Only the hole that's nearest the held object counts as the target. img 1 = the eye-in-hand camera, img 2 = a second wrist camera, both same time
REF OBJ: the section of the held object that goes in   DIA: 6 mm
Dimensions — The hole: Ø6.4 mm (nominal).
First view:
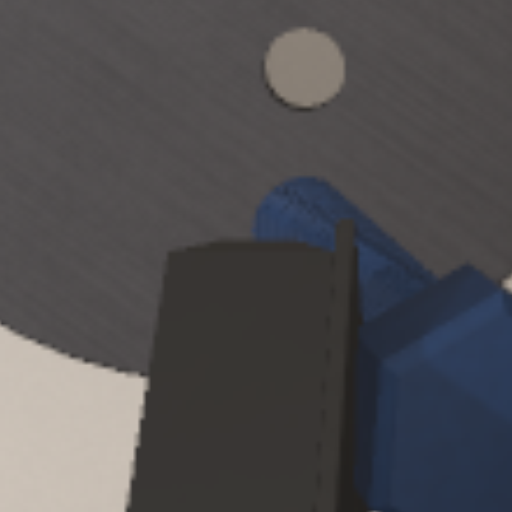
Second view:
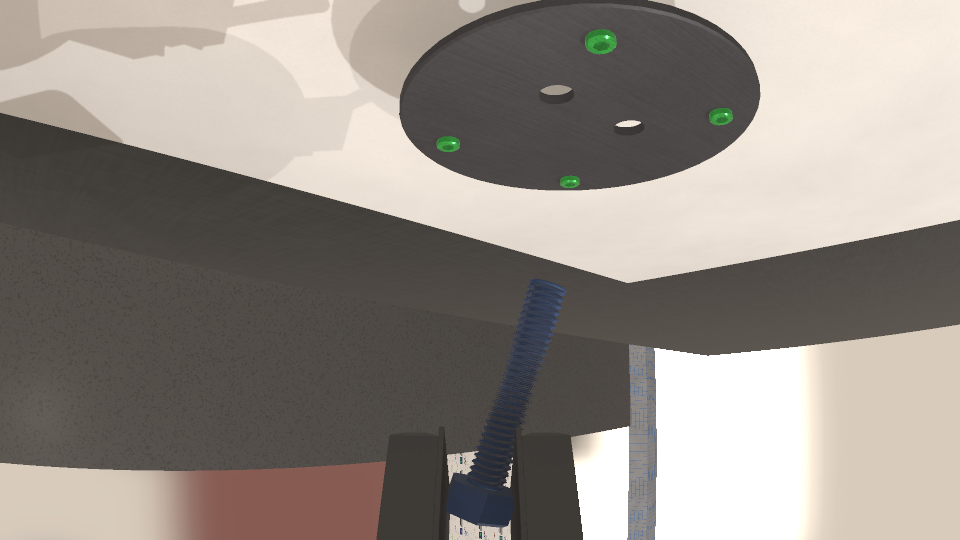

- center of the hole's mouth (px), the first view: x=303, y=70
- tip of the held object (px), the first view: x=301, y=227
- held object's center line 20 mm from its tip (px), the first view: x=389, y=321
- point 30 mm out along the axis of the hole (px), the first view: x=255, y=163
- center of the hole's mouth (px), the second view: x=556, y=94
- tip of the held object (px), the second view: x=548, y=284
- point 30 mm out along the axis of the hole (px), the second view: x=565, y=260
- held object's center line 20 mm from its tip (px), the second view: x=508, y=414
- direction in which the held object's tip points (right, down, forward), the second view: [0.30, -0.94, 0.18]
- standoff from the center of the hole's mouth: 34 mm
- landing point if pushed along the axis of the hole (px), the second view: x=539, y=86
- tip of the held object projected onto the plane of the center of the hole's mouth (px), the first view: x=345, y=103

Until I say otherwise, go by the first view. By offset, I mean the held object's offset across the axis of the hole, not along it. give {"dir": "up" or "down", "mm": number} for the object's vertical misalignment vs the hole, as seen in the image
{"dir": "down", "mm": 3}

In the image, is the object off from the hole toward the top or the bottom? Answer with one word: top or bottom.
bottom

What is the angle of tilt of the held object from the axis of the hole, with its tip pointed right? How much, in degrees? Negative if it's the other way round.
-18

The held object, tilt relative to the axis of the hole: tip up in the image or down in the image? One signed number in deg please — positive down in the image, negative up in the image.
2

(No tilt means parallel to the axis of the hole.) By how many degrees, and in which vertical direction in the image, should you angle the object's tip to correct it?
2° up
